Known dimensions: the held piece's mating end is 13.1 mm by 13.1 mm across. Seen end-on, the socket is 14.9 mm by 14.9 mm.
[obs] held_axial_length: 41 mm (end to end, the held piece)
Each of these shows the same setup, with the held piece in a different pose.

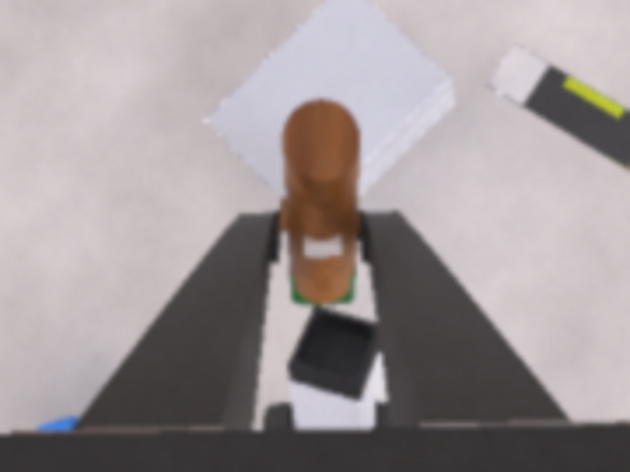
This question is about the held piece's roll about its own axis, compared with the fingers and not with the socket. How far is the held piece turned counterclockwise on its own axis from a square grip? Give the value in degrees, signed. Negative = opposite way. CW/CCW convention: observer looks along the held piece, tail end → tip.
0
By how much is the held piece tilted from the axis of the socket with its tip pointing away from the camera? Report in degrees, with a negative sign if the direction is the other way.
0
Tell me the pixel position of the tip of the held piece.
(322, 280)
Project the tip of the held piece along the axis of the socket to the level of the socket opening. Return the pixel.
(329, 360)

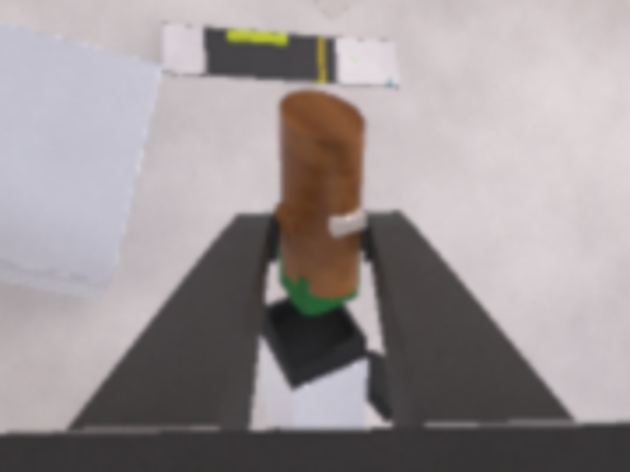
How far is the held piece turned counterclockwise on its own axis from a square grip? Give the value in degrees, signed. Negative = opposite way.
29
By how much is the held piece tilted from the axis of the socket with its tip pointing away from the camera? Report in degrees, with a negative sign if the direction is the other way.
-11
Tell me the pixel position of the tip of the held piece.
(318, 289)
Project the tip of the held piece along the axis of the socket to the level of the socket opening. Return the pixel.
(319, 318)

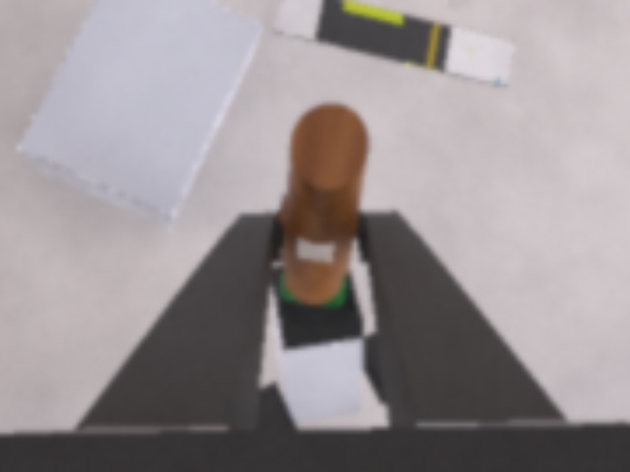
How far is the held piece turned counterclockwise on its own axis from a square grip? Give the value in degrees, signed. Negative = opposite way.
-7
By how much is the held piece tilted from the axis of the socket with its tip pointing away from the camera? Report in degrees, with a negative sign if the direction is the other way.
3
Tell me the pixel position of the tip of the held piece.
(314, 277)
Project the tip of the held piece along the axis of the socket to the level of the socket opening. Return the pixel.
(315, 308)

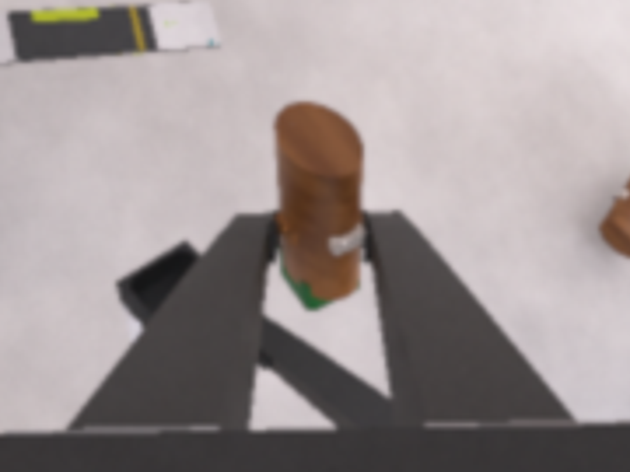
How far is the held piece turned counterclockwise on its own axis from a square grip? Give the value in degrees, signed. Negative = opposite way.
30
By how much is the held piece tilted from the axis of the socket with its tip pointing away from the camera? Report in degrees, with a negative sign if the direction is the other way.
0
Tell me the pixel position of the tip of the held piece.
(320, 280)
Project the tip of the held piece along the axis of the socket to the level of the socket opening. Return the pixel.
(320, 280)

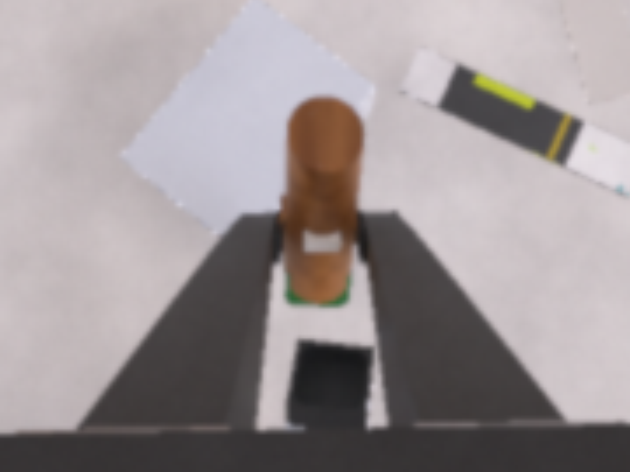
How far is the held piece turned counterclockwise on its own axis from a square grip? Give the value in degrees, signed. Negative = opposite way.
0
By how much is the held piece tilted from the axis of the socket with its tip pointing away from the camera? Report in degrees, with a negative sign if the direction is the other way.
-2
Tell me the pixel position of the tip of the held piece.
(316, 282)
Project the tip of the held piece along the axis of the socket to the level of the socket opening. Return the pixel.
(316, 346)
